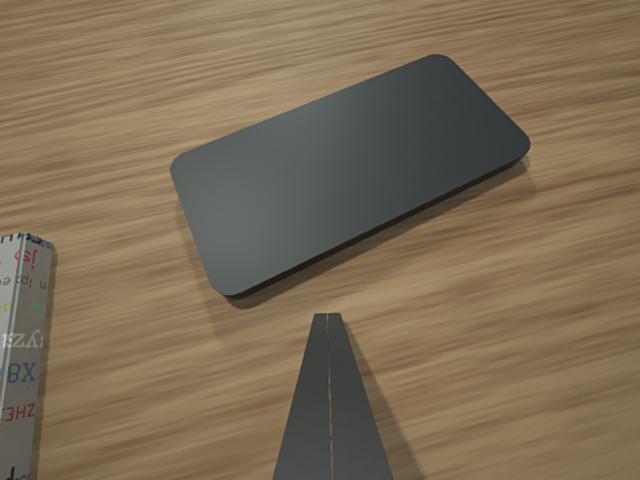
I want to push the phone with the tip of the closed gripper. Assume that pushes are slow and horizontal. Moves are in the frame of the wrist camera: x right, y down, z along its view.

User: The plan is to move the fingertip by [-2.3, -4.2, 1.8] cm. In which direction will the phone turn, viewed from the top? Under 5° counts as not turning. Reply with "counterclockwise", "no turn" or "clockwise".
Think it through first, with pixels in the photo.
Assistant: The push goes from [327, 317] to [273, 208].
In the photo, it goes mostly up.
The center of mass is at [349, 160].
The push's line passes left of the center of mass.
Pushing up, left of the center of mass, turns it clockwise.
Answer: clockwise
